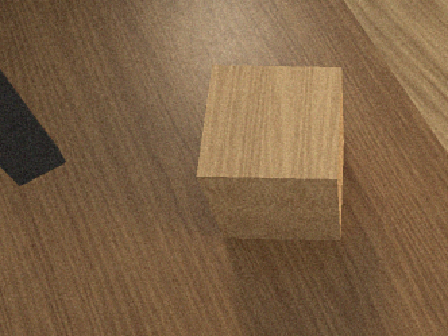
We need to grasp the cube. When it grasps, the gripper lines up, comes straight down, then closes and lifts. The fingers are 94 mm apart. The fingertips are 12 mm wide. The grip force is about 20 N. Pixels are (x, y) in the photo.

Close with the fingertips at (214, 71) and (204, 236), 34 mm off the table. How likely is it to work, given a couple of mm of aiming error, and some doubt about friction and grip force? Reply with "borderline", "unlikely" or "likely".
borderline
